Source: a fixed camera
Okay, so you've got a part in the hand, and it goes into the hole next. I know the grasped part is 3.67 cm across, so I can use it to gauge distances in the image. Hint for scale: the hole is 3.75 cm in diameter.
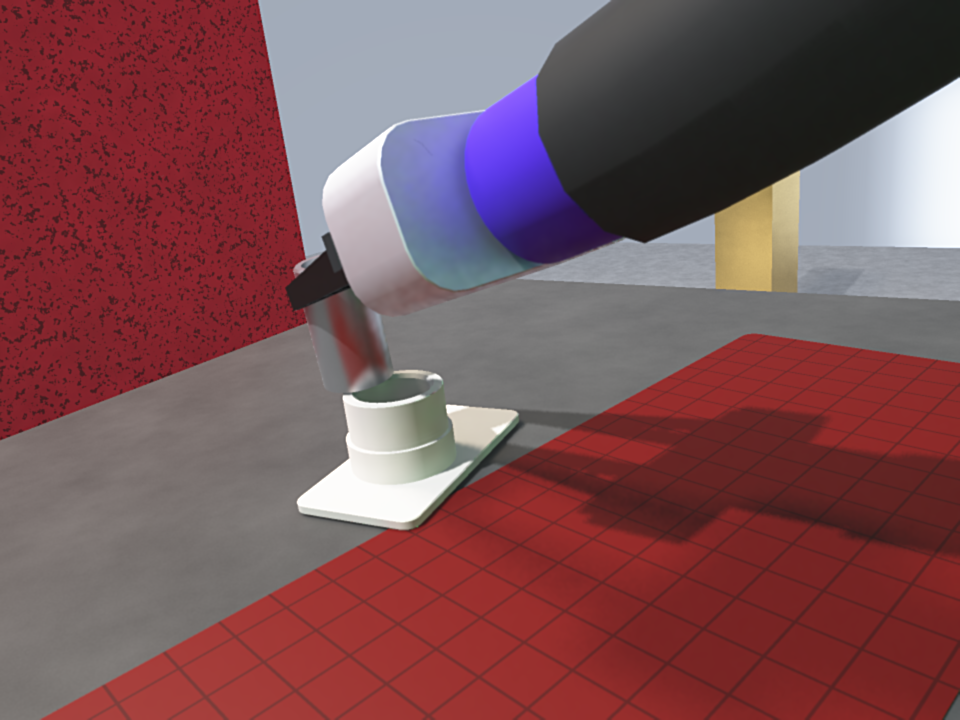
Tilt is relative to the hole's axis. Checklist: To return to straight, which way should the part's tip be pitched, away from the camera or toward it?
The tip should be pitched 2° toward the camera.

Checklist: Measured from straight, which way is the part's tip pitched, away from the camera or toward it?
The tip is pitched 2° away from the camera.

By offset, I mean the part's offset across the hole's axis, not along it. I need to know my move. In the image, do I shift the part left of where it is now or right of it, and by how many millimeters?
Right of it, 16.2 mm

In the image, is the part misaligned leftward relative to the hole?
Yes

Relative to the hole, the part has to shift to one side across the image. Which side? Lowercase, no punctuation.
right

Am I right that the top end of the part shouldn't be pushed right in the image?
No

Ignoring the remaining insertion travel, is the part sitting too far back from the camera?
Yes.
